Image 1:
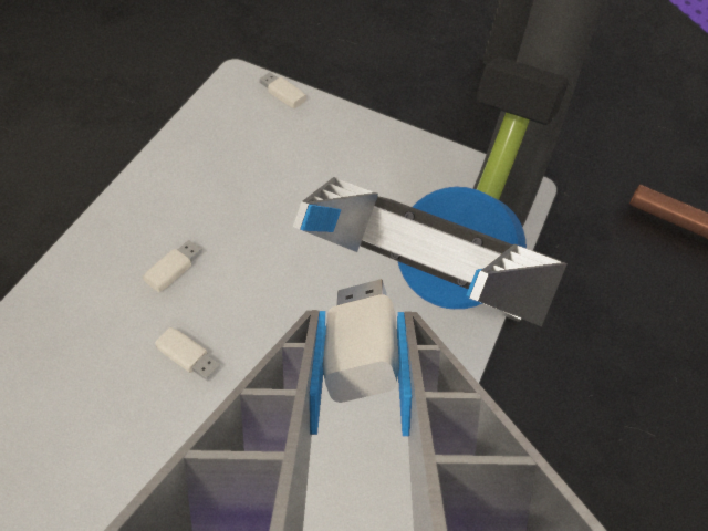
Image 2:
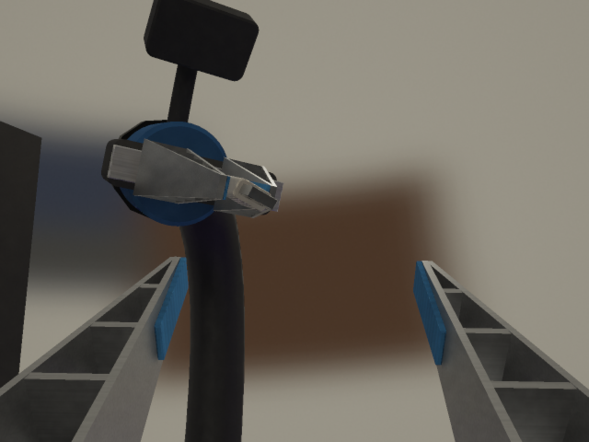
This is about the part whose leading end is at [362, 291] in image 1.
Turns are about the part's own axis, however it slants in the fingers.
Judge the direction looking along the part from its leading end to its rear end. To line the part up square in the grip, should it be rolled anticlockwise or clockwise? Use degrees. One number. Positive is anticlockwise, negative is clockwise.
17.2

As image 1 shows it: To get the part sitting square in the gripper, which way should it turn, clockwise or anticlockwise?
clockwise

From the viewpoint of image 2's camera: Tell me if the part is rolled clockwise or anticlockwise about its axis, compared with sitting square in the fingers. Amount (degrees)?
clockwise, 17.2°

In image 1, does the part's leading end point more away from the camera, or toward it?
away

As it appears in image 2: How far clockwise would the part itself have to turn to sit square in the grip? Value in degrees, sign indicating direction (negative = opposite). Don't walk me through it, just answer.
-17.2
